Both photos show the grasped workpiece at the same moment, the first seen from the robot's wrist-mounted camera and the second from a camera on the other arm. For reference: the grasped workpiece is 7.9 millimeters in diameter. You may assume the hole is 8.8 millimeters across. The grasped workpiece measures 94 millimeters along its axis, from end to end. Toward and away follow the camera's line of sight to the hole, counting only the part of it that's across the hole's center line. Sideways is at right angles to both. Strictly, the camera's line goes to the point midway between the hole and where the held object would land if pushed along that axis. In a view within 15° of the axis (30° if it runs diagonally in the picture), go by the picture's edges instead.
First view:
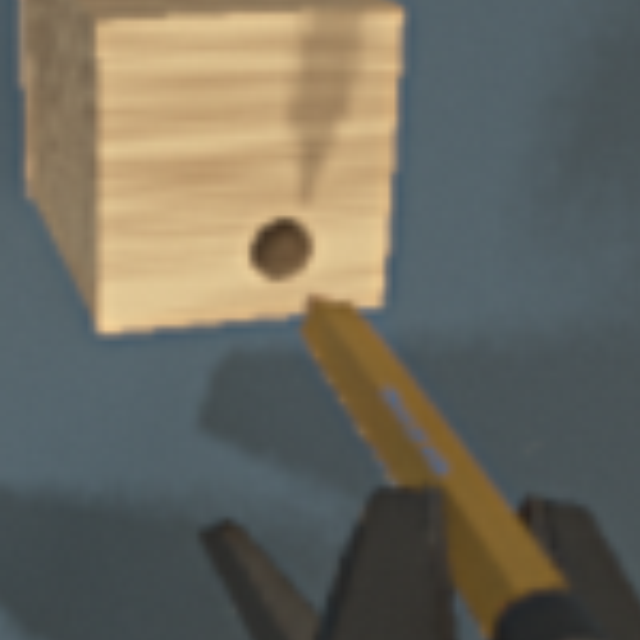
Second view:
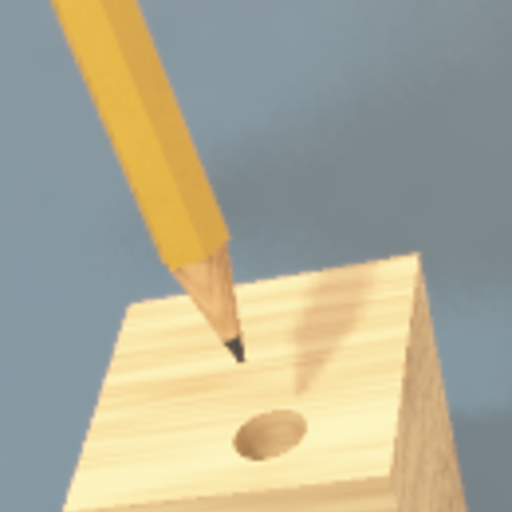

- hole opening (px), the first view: (281, 249)
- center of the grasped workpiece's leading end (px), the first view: (309, 296)
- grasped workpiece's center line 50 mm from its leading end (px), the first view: (415, 449)
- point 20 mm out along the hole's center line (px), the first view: (336, 317)
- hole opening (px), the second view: (269, 434)
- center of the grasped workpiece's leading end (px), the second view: (242, 362)
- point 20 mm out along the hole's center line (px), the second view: (225, 287)
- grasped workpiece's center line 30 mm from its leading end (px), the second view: (131, 94)
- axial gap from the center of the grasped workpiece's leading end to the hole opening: 11.3 mm
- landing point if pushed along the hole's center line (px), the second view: (266, 442)
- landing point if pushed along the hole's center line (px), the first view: (279, 259)
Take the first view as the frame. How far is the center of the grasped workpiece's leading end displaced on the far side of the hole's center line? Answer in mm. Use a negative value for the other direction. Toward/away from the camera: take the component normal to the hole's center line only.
0.9
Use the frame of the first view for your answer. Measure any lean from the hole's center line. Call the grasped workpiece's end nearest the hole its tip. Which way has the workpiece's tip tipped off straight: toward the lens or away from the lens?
Away from the lens, by 12°.
